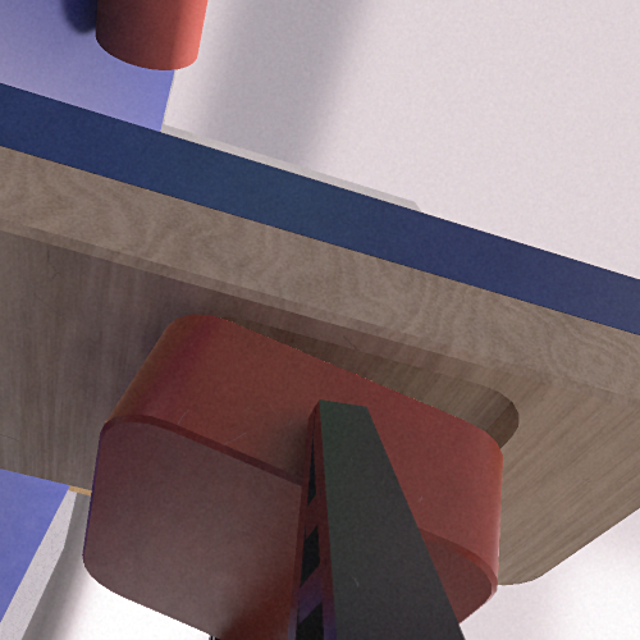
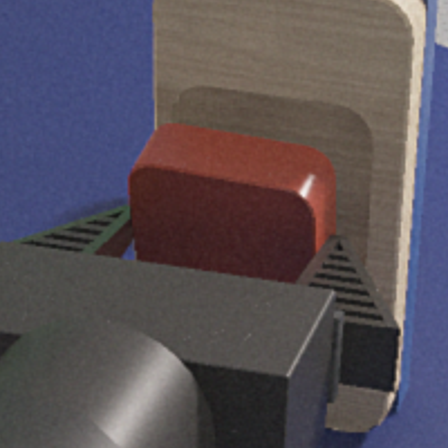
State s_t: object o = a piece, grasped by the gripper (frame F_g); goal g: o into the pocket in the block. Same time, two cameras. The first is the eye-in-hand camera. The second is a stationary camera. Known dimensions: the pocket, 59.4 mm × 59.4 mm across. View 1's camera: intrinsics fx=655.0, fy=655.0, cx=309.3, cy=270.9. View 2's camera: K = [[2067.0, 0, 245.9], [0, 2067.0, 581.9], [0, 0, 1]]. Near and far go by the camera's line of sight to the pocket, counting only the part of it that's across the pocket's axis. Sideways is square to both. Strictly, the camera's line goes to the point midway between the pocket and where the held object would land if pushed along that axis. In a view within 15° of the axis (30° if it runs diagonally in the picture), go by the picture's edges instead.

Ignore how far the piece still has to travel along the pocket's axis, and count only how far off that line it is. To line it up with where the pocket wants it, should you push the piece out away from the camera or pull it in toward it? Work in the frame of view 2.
Pull in

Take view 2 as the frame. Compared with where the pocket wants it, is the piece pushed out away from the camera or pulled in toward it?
Pushed out

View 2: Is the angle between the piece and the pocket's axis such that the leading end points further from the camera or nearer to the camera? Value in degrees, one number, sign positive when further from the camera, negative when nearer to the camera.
-10

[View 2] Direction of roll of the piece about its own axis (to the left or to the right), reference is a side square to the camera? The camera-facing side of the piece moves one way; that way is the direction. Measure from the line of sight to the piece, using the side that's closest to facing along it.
left

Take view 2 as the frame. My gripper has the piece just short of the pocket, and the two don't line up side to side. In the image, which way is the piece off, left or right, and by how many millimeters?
Left, 3.0 mm

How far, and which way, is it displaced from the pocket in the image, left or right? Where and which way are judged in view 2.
3.0 mm left
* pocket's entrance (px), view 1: [314, 448]
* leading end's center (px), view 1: [296, 465]
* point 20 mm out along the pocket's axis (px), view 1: [301, 557]
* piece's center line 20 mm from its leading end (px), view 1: [259, 577]
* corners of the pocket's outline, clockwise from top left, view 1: [180, 301], [545, 402], [404, 548], [138, 484]
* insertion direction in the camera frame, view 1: [0.11, -0.68, 0.72]
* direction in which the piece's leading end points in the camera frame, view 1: [0.26, -0.60, 0.76]
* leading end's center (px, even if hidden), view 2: [245, 211]
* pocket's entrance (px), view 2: [269, 190]
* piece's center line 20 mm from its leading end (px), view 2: [222, 254]
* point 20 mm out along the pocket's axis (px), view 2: [250, 223]
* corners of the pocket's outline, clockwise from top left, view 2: [170, 80], [375, 110], [364, 295], [172, 264]
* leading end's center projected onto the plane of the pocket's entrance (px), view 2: [252, 199]
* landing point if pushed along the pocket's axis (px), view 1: [301, 429]

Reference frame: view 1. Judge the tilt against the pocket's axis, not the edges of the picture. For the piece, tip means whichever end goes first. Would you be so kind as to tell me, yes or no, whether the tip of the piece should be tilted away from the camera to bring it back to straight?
No

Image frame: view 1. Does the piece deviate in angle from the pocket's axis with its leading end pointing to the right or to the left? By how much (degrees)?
right, 9 degrees

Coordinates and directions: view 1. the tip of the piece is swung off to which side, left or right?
right
